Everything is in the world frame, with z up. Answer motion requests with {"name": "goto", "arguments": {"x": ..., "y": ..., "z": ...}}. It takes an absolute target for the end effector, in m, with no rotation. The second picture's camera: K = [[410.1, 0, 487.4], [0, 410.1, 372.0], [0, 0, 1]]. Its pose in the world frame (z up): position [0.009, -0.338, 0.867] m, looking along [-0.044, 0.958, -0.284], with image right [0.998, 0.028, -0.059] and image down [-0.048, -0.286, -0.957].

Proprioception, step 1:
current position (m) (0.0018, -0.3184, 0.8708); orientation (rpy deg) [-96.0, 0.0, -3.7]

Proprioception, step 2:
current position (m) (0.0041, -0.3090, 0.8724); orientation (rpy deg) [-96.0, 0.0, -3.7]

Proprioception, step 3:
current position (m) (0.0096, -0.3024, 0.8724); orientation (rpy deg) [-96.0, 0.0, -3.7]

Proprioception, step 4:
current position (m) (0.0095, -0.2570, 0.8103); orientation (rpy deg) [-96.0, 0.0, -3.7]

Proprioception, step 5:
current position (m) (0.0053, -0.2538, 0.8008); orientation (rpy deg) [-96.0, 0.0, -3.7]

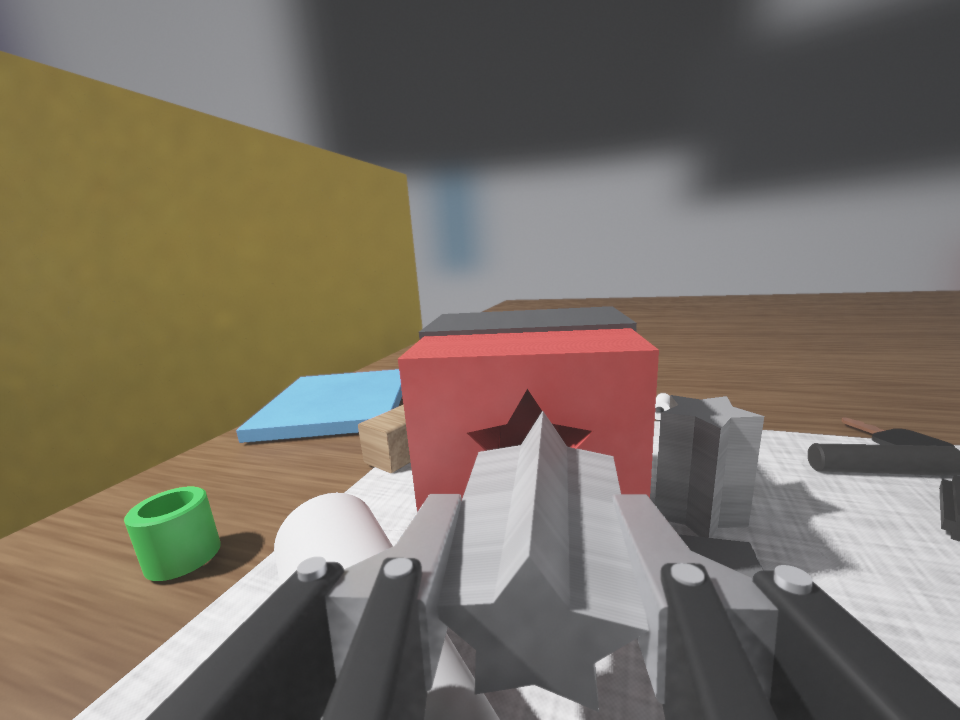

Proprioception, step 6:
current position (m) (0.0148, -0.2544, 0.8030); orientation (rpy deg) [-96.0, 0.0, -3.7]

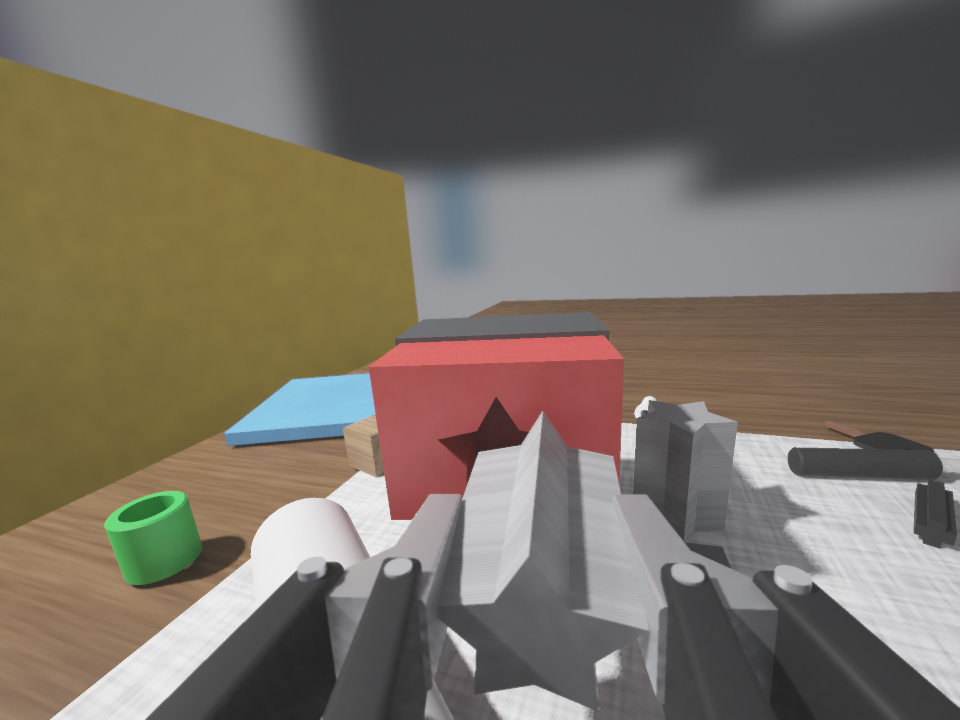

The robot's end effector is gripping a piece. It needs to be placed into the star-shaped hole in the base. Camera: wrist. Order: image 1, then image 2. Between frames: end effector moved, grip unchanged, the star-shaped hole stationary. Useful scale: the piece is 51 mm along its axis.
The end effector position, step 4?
(0.0095, -0.2570, 0.8103)
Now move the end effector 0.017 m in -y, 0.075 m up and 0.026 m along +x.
{"name": "goto", "arguments": {"x": 0.0408, "y": -0.2714, "z": 0.8780}}
